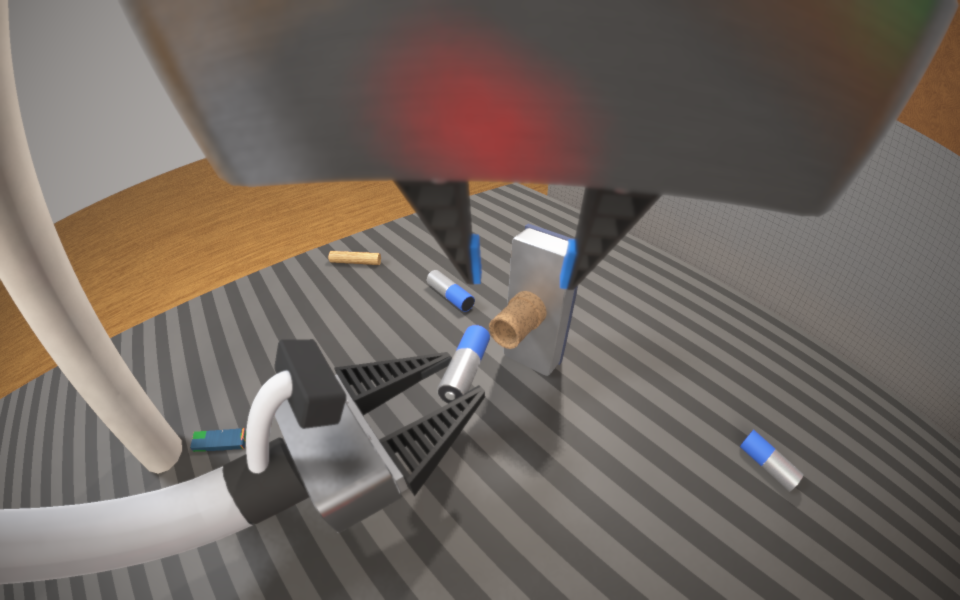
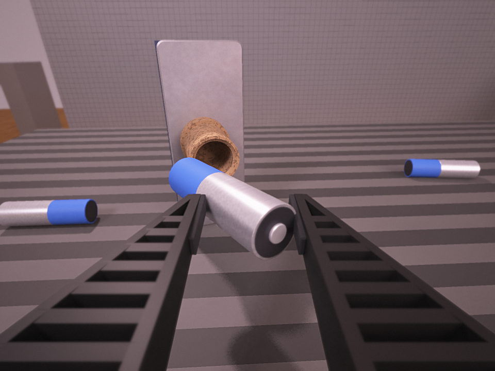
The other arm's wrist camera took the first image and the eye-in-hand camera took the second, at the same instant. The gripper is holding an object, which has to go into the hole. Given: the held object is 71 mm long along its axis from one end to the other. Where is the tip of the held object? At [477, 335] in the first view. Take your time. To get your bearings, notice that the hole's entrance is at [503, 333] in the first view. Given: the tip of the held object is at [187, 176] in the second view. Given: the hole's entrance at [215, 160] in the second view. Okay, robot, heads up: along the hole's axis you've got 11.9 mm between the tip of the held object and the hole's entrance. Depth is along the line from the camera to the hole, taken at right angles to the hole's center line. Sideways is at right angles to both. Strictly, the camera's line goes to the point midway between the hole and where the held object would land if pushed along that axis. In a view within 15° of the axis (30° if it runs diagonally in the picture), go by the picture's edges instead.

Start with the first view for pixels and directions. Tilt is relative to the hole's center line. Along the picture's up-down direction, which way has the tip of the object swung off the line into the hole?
Upward
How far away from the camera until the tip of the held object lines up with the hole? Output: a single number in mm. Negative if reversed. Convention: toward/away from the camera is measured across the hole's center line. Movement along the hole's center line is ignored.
-11
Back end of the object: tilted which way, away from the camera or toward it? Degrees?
Toward the camera, 13°
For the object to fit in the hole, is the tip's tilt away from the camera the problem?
Yes
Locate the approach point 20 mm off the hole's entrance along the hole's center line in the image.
[489, 347]
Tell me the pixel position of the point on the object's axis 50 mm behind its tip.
[459, 376]
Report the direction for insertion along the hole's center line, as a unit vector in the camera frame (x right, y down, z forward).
[0.58, -0.49, 0.65]
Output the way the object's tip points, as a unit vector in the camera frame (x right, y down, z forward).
[0.27, -0.53, 0.80]
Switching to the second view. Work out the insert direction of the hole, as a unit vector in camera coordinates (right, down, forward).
[-0.29, -0.43, 0.86]
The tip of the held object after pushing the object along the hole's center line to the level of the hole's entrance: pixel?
[185, 168]
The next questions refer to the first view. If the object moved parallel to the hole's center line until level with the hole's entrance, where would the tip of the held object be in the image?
[486, 327]
